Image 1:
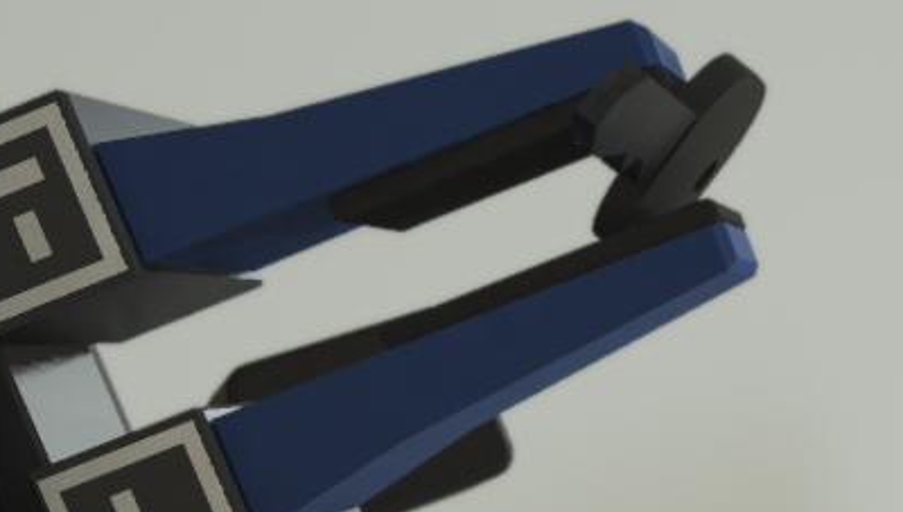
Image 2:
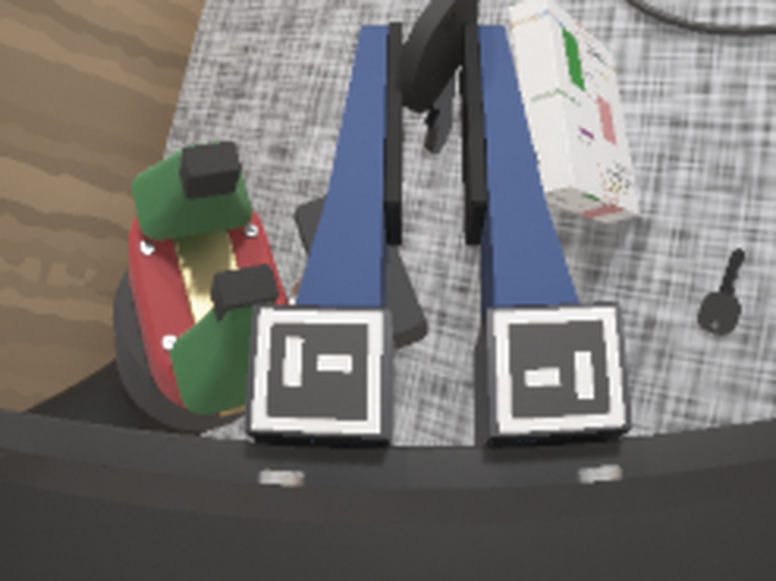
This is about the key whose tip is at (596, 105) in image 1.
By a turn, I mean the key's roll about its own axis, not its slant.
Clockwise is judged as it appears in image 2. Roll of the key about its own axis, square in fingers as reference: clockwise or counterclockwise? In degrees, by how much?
31 deg clockwise

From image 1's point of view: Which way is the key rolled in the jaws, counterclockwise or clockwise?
counterclockwise

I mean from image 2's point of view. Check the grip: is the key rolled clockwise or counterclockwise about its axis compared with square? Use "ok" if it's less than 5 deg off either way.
clockwise

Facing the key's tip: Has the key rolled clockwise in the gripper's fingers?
no
